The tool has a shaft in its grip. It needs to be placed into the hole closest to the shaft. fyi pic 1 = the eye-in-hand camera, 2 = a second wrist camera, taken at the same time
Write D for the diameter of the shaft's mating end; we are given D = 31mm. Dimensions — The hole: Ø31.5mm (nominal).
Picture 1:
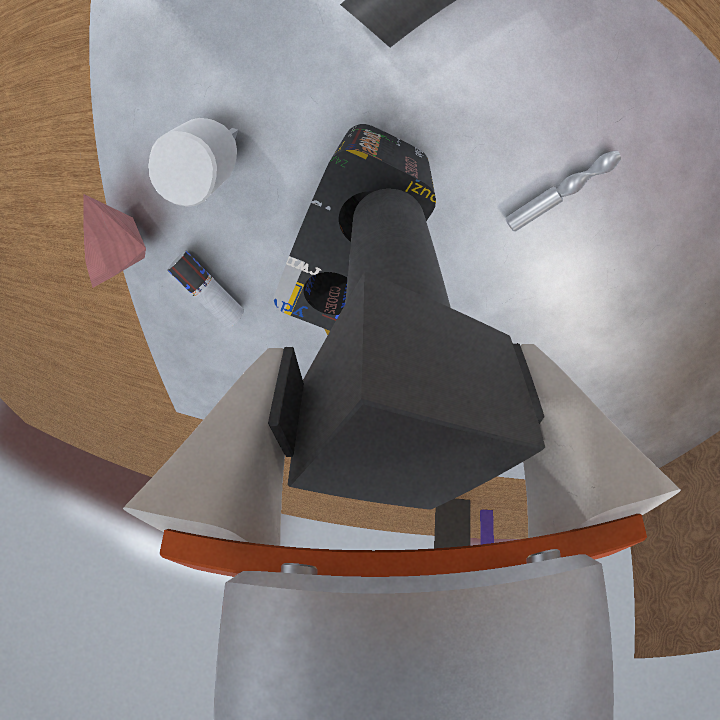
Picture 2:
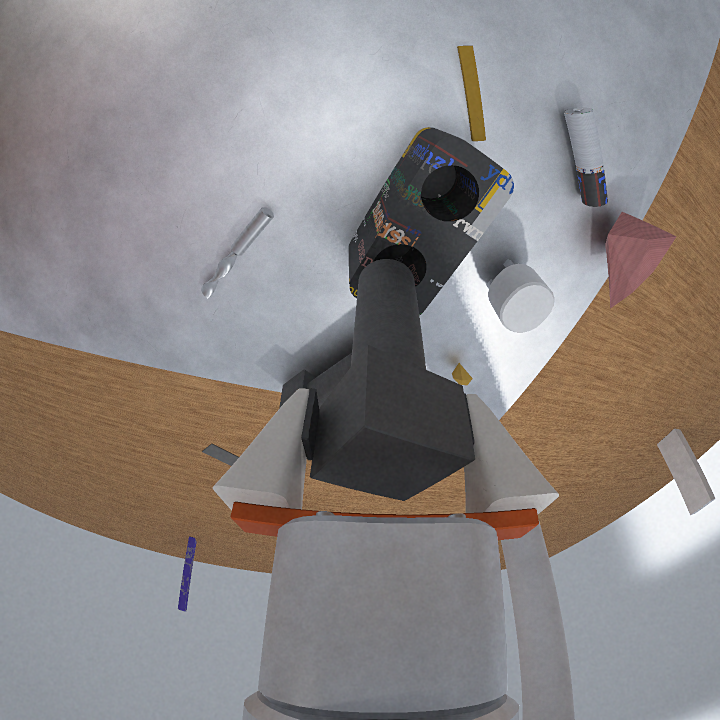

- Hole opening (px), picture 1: (372, 221)
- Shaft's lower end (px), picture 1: (388, 221)
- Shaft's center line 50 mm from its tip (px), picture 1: (395, 289)
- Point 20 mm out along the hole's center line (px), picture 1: (368, 244)
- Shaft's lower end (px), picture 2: (386, 283)
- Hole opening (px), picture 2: (399, 269)
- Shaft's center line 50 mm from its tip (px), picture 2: (387, 345)
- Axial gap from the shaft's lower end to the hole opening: 7.9 mm
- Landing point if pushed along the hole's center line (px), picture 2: (385, 276)
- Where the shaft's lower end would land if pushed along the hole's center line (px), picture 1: (389, 213)

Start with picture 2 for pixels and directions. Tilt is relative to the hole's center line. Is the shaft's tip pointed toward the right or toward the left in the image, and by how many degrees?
Toward the right, 5°

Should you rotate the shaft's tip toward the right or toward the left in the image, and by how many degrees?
Toward the left, 5°

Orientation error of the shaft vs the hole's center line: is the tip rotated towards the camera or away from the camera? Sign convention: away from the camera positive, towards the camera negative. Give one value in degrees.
-1
